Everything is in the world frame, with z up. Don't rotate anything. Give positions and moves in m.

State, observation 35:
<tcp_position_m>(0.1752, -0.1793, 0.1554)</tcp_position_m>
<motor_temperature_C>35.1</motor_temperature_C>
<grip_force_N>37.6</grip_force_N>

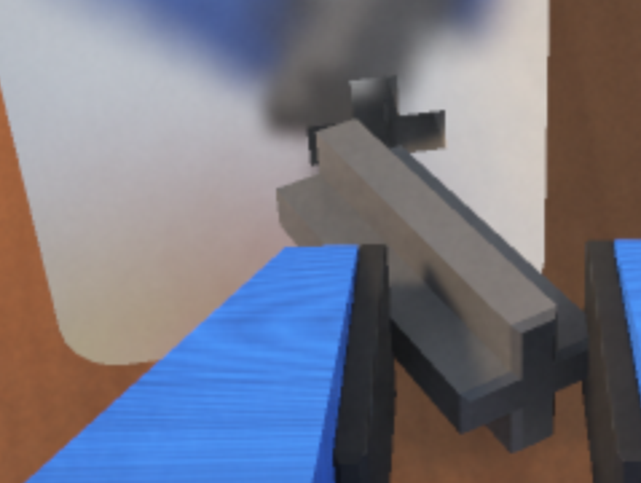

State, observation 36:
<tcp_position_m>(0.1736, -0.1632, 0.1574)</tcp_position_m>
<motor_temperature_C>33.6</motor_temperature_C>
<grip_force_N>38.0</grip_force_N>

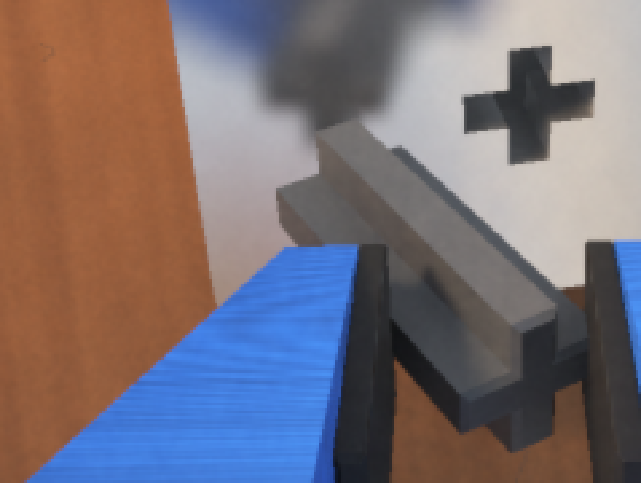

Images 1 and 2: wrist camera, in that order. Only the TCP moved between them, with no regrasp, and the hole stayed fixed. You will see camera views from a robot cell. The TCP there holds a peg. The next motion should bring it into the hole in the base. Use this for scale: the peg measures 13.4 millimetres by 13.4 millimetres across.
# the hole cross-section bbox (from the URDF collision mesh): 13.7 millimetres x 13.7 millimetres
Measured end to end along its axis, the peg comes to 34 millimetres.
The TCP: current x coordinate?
0.1736
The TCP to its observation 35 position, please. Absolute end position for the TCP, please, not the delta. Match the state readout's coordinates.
(0.1752, -0.1793, 0.1554)
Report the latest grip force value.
38.0 N
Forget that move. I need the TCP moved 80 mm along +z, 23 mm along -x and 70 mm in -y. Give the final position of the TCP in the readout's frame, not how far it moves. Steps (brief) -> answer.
Now at (0.1736, -0.1632, 0.1574)
Move by (-0.0230, -0.0700, 0.0800)
x: 0.1736 - 0.0230 = 0.1506
y: -0.1632 - 0.0700 = -0.2332
z: 0.1574 + 0.0800 = 0.2374
So: (0.1506, -0.2332, 0.2374)
